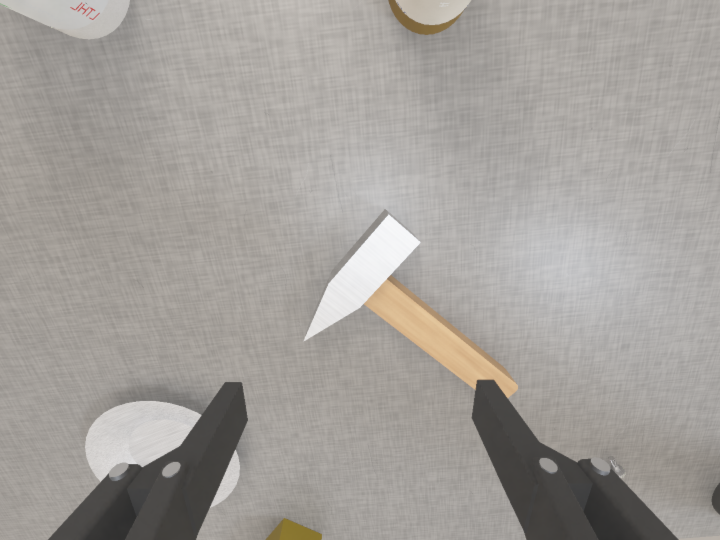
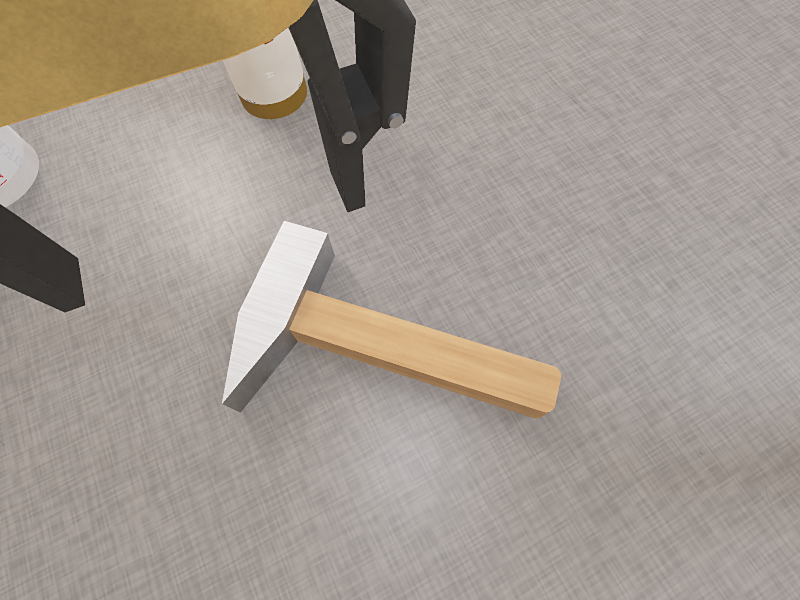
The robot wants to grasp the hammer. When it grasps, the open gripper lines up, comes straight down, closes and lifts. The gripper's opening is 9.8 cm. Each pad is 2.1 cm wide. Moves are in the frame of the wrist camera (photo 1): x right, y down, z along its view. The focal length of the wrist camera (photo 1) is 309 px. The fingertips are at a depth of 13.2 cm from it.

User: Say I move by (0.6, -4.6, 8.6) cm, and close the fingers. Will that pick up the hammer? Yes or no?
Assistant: No

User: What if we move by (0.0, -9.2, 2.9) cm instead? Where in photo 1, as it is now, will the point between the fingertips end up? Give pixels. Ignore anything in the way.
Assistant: (359, 200)

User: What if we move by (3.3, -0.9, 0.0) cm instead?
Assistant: (437, 379)

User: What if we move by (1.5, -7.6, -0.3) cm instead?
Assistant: (395, 221)

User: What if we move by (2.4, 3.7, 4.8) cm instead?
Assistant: (401, 428)
